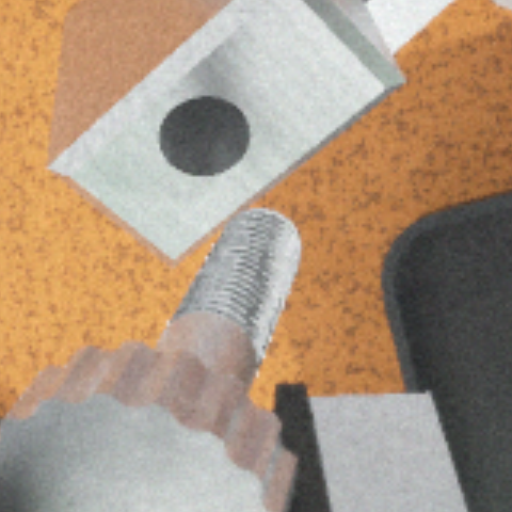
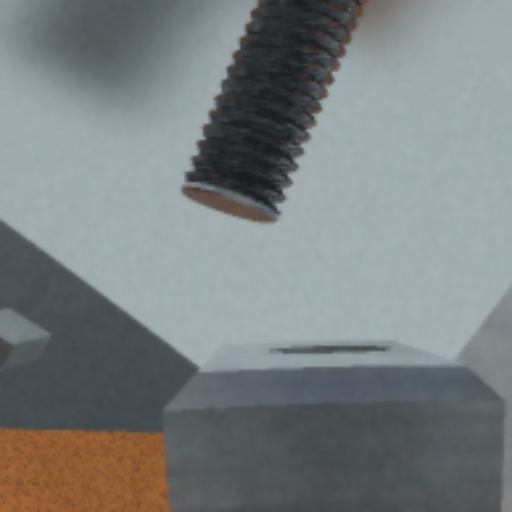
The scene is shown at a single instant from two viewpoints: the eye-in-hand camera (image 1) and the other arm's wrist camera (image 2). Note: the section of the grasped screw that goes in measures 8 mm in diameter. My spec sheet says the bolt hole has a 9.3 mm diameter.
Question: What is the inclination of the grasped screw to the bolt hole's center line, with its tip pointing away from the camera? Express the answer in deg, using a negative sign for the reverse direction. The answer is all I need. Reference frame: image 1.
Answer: 15
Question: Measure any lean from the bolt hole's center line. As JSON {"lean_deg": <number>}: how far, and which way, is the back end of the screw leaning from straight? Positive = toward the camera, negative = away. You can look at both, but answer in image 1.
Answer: {"lean_deg": 15}
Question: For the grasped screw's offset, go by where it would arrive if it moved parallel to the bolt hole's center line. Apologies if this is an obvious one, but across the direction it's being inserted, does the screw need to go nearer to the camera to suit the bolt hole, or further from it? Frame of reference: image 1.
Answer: nearer
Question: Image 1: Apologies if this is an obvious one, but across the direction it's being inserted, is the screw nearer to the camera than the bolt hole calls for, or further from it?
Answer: further
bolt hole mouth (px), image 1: (204, 137)
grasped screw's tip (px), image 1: (262, 245)
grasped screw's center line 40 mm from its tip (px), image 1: (144, 488)
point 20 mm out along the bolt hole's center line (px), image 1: (220, 253)
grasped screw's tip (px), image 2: (227, 206)
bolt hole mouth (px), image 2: (330, 349)
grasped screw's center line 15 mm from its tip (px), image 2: (297, 34)
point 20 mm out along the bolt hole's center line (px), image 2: (326, 90)
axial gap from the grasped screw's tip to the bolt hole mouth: 11.1 mm
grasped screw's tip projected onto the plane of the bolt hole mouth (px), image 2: (232, 352)
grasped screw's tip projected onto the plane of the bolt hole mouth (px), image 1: (250, 183)
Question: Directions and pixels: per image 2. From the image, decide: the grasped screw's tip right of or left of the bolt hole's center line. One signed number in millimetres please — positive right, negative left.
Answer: -7.4
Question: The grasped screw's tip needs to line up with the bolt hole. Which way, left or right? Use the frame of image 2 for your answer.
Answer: right
